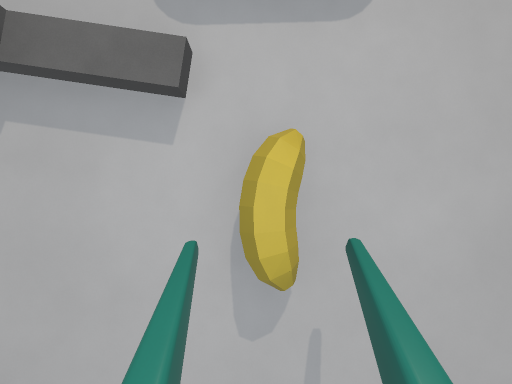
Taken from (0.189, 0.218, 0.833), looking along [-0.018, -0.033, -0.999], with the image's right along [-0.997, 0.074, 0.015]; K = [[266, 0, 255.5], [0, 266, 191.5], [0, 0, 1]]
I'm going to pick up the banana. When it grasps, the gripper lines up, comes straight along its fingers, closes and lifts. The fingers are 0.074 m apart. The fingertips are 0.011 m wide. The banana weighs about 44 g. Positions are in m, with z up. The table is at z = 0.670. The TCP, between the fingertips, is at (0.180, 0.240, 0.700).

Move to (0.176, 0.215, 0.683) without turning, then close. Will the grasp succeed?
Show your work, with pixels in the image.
Open fingertips: (209, 194) and (340, 192)
Their height above the table: 0.013 m
Way in: clear.
The fingers overlap it by 0.026 m from their tips.
Width at the pads: 0.032 m
Once gripped, the pads press on it head-on.
Weight: about 44 g
Center of mass: (273, 208)
The pads can hold that.
Answer: Yes.
